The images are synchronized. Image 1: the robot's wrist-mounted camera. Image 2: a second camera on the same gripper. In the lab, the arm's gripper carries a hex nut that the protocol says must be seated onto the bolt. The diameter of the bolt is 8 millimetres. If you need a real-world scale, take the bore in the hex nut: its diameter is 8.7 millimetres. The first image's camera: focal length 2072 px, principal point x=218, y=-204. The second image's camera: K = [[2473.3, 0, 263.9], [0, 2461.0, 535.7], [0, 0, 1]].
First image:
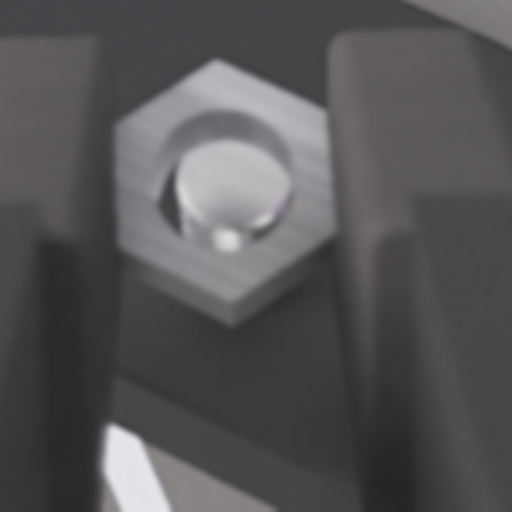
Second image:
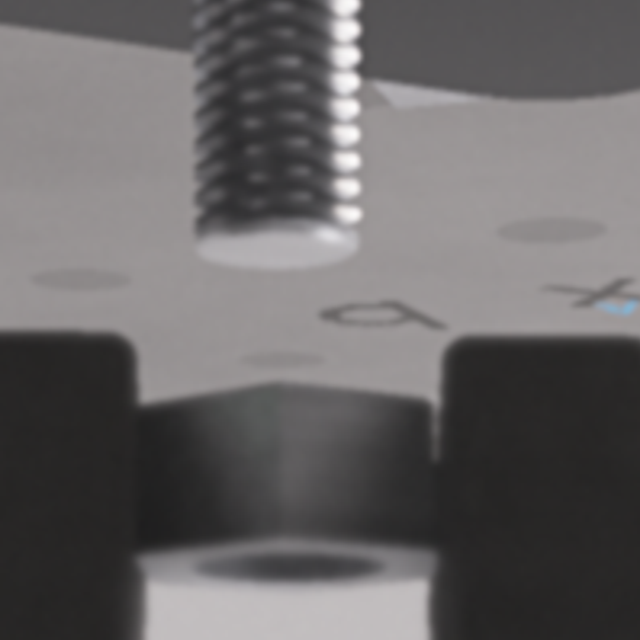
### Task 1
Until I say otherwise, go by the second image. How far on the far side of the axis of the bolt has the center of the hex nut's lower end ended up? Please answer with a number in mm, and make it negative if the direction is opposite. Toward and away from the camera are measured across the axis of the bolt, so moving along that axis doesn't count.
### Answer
-5.4
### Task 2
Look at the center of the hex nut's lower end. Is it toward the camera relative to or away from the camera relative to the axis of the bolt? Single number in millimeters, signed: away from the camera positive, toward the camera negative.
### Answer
-5.4
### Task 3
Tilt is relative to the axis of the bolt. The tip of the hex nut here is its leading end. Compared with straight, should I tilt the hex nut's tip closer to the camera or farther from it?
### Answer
Closer to the camera.
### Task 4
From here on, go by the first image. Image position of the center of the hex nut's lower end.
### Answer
x=226, y=208
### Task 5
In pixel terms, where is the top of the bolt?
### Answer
x=235, y=174
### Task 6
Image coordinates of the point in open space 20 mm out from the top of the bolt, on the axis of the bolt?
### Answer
x=229, y=59
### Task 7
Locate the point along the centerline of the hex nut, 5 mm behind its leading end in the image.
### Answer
x=224, y=186
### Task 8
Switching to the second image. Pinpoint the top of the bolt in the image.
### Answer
x=275, y=251
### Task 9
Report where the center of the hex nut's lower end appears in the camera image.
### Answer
x=287, y=418
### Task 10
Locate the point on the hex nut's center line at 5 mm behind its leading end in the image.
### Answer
x=288, y=528
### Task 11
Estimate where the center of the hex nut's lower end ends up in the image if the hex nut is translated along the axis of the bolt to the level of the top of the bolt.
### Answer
x=286, y=224
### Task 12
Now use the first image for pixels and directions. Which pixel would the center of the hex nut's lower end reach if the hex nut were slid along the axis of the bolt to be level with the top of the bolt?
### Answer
x=229, y=252
